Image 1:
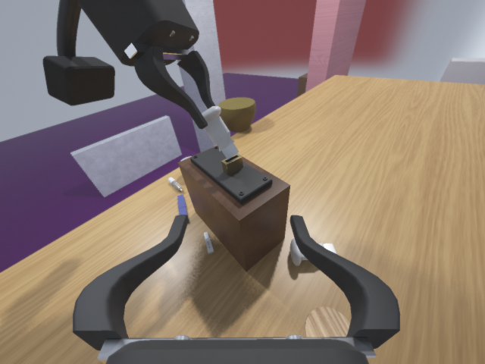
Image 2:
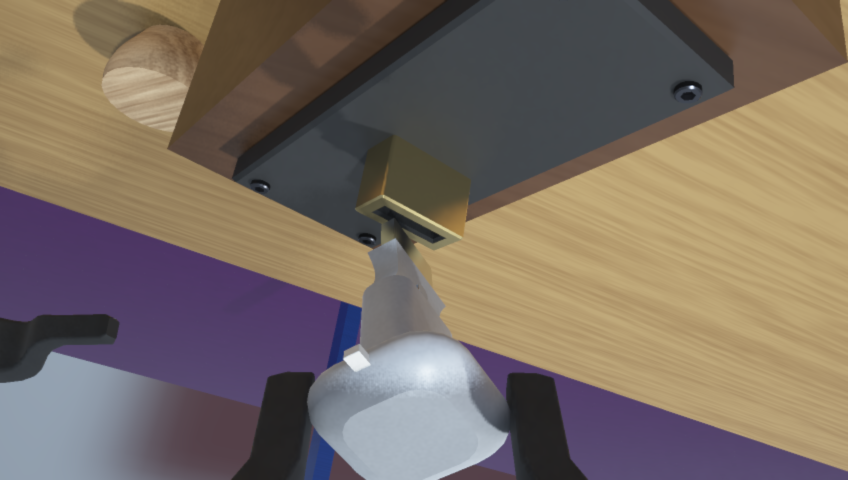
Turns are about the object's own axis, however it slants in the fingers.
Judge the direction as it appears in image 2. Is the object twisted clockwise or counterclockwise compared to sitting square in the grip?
Counterclockwise
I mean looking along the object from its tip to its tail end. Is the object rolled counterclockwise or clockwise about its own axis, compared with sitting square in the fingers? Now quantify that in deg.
Clockwise, 31.3°
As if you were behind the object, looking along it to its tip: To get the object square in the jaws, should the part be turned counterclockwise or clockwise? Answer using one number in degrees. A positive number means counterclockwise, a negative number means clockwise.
-31.3
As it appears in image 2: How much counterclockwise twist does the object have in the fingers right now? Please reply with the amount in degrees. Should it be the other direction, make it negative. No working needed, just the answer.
31.3
